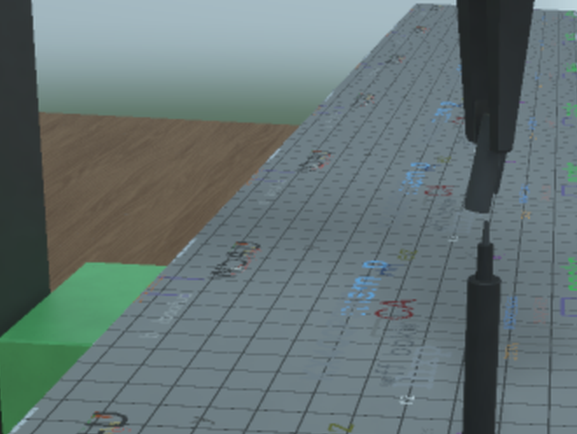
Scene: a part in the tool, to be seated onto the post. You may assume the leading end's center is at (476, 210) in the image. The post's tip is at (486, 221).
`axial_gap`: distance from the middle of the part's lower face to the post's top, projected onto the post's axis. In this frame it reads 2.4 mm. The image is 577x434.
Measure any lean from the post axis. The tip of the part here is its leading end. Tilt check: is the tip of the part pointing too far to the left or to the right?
left

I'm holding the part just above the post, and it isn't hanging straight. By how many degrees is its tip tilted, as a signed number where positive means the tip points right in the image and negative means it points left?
-10°

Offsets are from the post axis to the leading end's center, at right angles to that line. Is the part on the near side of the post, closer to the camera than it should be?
No

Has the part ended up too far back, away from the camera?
Yes
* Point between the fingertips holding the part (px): (488, 146)
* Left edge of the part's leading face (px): (463, 207)
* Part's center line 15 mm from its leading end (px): (483, 175)
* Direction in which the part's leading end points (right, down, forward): [-0.21, 0.96, 0.20]
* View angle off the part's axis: 80 degrees
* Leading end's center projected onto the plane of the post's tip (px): (476, 215)
